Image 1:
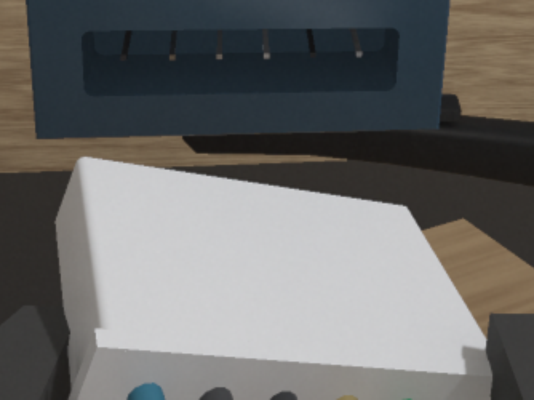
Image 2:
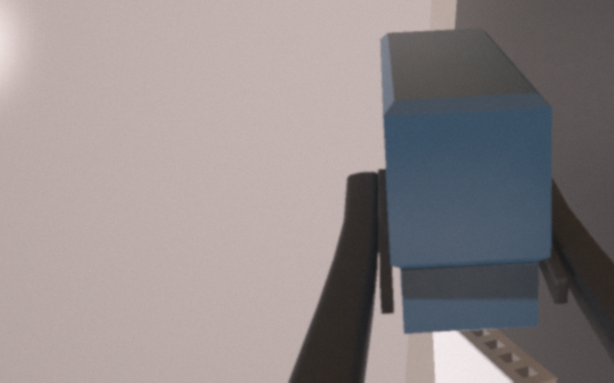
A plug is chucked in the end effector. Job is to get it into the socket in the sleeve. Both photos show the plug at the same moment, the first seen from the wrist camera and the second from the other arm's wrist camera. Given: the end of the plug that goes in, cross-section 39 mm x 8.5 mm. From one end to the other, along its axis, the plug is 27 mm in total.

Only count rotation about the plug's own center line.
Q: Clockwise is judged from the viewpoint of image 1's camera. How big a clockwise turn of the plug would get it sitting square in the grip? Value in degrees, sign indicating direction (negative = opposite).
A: -19
